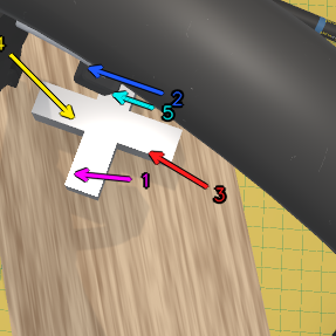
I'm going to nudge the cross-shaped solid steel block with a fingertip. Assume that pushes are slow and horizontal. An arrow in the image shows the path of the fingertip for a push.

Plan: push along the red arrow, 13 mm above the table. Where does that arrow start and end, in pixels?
From (206, 186) to (151, 153)

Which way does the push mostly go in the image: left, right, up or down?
left

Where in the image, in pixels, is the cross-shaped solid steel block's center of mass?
(106, 124)

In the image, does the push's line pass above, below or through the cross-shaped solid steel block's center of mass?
Through it

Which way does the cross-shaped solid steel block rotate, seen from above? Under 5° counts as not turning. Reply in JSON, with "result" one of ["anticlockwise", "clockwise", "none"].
{"result": "none"}
